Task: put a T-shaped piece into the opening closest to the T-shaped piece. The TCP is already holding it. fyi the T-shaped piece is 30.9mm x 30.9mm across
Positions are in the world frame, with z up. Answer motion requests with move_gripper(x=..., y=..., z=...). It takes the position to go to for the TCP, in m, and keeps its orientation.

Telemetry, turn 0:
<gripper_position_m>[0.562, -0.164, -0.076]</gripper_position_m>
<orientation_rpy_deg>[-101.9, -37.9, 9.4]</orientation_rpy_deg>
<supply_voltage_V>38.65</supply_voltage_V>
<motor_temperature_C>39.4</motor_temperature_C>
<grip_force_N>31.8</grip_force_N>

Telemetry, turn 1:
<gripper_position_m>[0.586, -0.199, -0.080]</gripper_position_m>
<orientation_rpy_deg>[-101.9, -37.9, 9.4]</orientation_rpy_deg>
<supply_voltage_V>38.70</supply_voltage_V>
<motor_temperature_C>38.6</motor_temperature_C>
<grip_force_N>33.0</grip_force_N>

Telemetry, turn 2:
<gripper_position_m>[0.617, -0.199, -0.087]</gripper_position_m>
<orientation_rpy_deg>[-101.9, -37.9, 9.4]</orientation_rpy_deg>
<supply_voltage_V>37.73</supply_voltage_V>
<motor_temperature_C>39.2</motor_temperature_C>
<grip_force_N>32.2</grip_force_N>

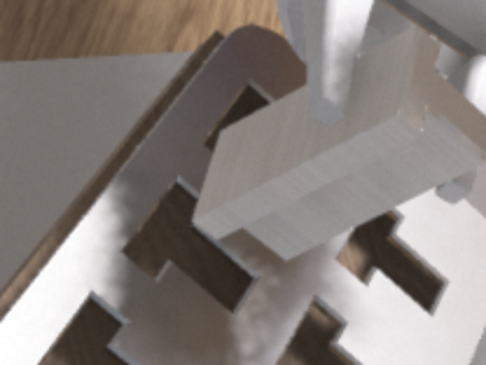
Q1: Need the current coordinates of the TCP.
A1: [0.617, -0.199, -0.087]
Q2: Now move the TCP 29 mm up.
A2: move_gripper(x=0.617, y=-0.199, z=-0.058)
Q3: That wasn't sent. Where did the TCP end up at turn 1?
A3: [0.586, -0.199, -0.080]
